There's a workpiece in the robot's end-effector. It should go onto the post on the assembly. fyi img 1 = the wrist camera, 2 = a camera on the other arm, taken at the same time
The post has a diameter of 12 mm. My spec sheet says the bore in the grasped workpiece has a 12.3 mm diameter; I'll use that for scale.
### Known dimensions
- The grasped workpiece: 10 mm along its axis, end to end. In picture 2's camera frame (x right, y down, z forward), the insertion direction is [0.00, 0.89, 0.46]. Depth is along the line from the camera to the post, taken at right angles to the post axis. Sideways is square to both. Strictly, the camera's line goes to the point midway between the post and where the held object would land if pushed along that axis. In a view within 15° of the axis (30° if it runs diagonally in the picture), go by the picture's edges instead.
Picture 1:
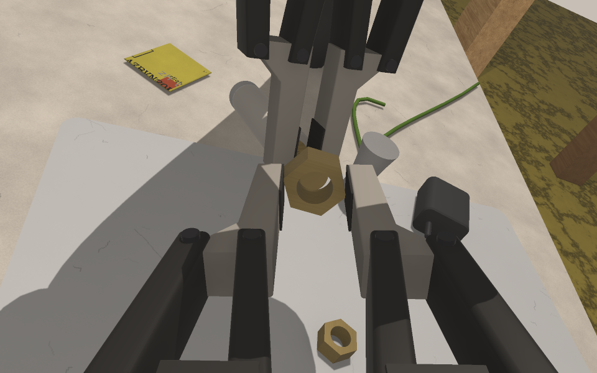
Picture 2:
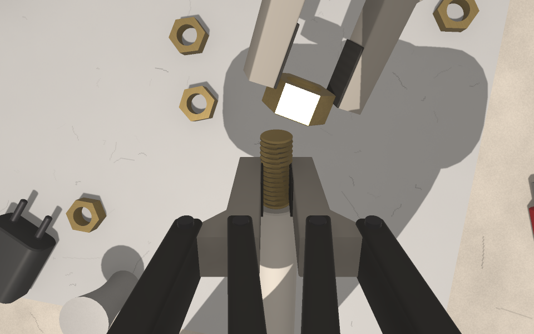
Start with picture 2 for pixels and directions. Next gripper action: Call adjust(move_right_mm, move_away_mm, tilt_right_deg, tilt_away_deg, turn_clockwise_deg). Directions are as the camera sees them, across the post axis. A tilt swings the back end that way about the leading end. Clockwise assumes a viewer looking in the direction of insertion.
adjust(-5.5, 5.6, -19, -6, 0)
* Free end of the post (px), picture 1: x=314, y=177
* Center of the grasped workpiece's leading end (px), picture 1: x=314, y=174
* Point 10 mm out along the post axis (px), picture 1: x=324, y=188
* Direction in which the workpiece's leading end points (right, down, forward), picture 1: [0.02, -0.47, 0.88]
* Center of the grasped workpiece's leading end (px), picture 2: x=292, y=113
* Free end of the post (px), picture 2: x=276, y=135
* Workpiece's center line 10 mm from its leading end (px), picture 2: x=303, y=84
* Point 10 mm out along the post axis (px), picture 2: x=276, y=108
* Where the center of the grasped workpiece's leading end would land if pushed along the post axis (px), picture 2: x=292, y=142
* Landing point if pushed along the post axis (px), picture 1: x=304, y=163

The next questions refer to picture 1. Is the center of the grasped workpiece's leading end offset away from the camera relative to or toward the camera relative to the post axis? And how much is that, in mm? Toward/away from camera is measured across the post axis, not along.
Toward, 8 mm

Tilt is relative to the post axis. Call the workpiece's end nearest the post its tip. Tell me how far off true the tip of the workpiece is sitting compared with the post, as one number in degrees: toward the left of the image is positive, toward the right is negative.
-17°
